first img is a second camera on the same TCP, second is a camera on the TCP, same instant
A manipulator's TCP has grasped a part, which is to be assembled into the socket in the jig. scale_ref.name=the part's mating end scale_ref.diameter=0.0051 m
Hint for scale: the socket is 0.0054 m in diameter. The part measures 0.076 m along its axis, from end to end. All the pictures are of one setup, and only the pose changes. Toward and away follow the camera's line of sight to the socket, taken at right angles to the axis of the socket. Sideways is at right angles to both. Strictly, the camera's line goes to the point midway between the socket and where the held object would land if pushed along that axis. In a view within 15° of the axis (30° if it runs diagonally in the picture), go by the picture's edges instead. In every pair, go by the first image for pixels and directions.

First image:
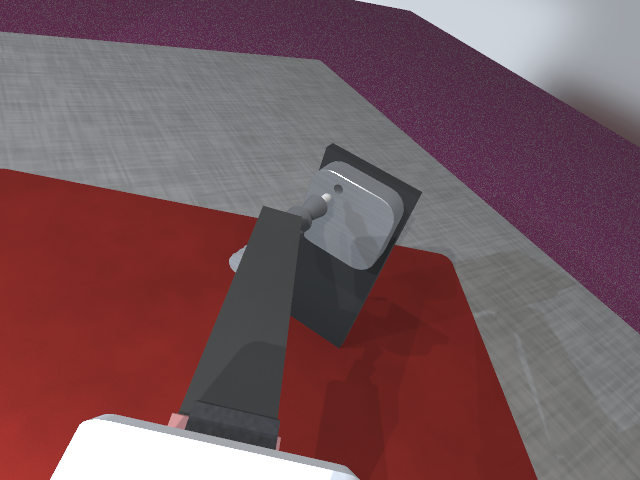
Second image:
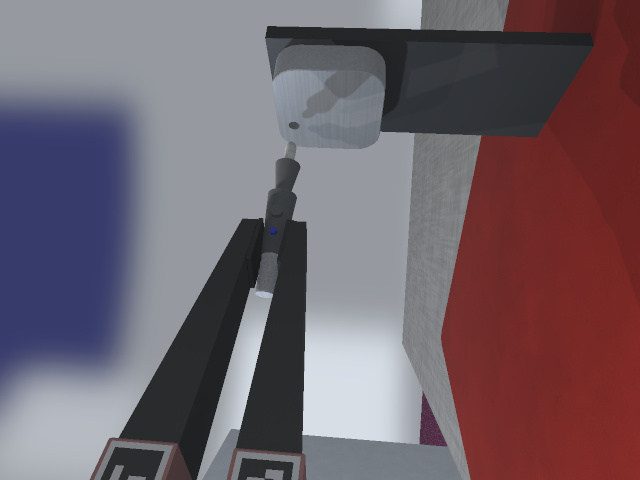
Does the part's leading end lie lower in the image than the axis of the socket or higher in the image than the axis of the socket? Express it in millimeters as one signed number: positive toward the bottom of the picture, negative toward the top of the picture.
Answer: 0

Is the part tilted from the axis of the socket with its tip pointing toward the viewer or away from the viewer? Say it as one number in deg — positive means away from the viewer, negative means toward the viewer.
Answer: 2

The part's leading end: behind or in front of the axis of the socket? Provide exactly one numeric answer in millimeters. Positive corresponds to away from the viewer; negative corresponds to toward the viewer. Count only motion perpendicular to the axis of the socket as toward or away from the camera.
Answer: 0
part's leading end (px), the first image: (328, 196)

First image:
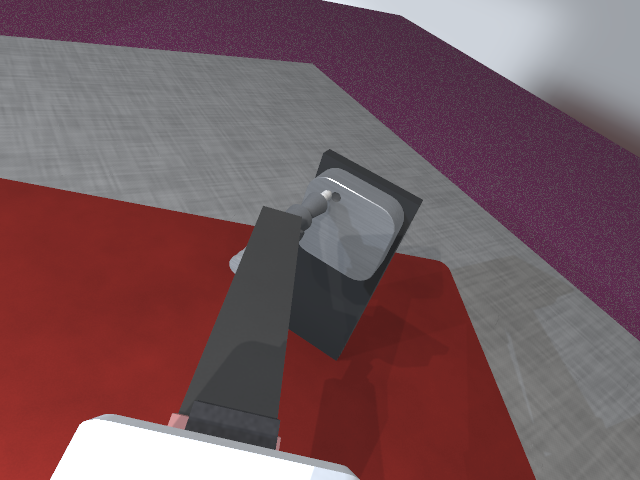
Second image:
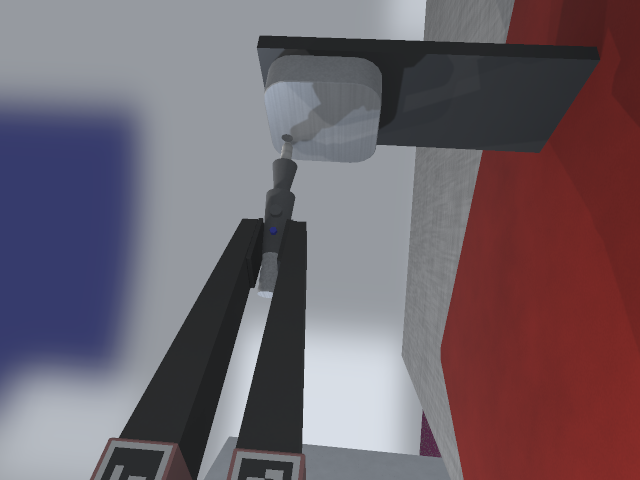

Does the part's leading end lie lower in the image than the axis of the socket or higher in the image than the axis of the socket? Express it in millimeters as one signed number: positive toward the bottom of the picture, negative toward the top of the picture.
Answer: -4

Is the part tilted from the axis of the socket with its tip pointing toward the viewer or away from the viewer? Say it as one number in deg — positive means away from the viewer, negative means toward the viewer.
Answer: -1

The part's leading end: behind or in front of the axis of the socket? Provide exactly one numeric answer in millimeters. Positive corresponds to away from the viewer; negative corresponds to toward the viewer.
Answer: 2
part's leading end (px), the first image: (329, 193)

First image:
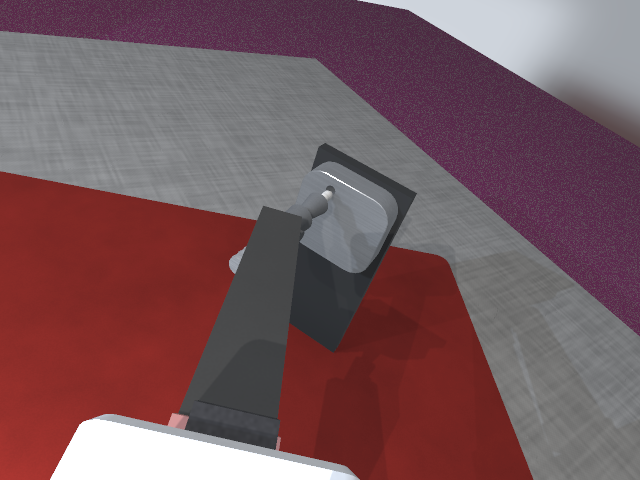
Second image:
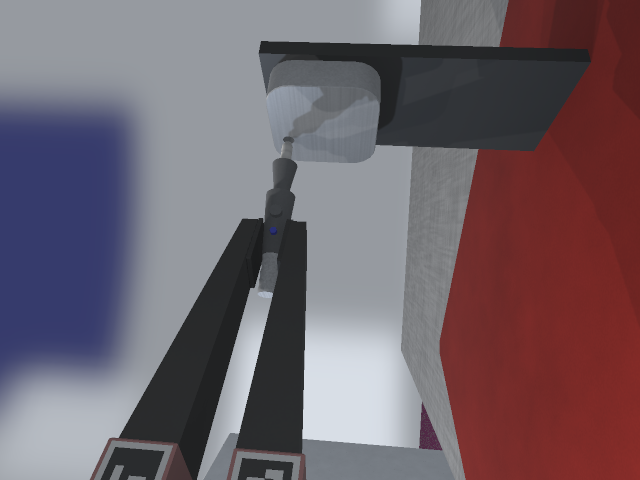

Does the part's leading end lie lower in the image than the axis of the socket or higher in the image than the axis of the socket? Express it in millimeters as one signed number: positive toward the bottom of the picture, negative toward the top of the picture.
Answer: 1

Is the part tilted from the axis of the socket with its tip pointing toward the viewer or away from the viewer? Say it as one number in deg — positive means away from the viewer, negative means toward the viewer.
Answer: 0

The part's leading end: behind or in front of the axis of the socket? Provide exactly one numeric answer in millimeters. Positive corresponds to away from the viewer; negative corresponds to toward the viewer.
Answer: -1
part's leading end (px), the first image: (329, 193)

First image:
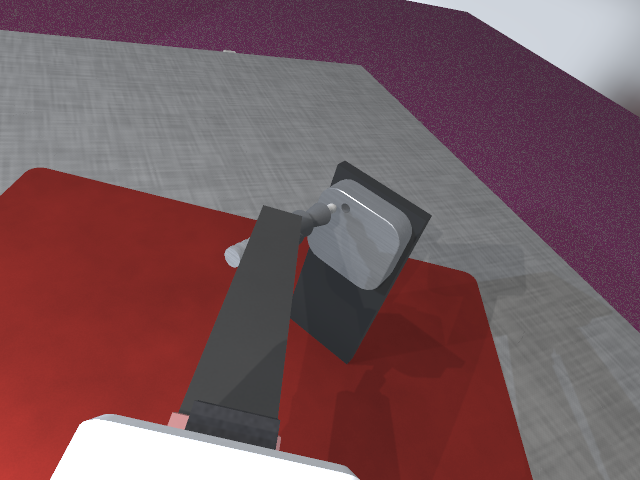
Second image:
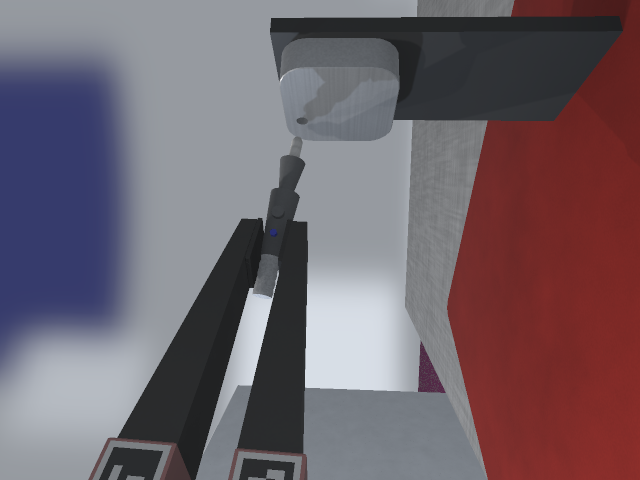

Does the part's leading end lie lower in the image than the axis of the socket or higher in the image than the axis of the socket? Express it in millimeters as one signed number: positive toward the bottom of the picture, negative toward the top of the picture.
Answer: -4

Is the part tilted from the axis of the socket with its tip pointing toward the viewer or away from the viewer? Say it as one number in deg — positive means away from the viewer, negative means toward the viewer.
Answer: 7
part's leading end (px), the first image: (334, 207)
